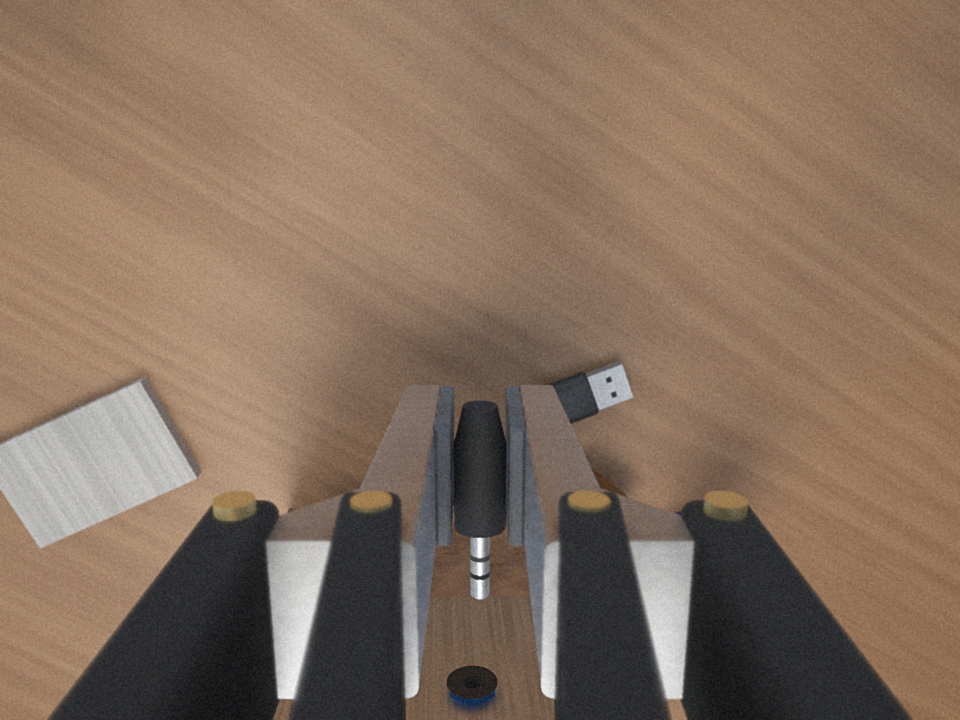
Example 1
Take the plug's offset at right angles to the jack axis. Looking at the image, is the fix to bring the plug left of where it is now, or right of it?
The fix is to bring it left.

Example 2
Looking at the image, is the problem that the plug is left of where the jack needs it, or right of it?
It's right of it.

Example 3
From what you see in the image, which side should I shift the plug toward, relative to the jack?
The left

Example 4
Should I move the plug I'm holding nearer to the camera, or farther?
I should move it nearer.

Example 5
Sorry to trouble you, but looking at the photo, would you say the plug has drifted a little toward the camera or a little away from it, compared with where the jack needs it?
away
